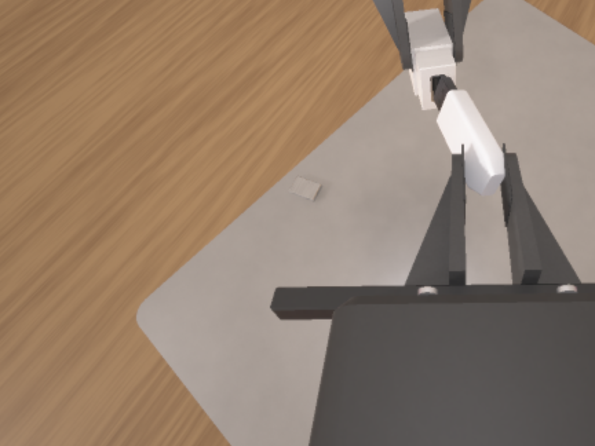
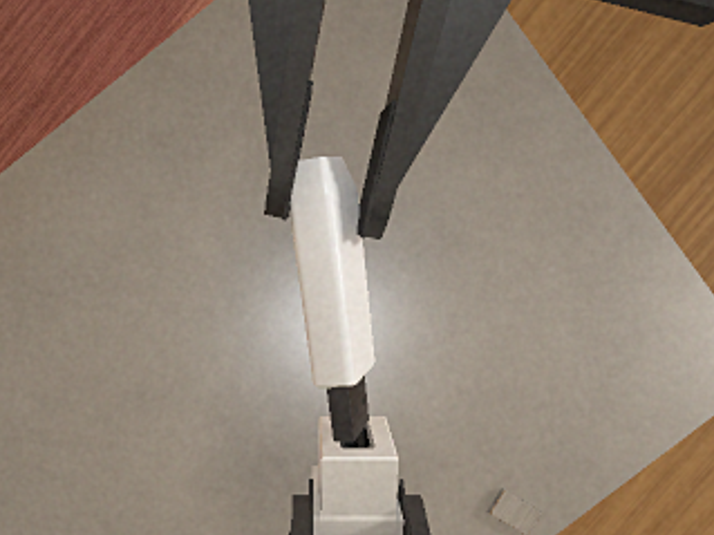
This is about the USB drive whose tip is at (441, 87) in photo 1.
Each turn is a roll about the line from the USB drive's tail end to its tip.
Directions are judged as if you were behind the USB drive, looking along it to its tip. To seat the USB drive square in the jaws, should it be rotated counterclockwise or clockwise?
Counterclockwise

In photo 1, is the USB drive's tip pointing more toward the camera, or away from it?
Away

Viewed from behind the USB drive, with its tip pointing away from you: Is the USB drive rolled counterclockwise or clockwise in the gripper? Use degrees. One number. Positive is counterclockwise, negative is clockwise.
-20
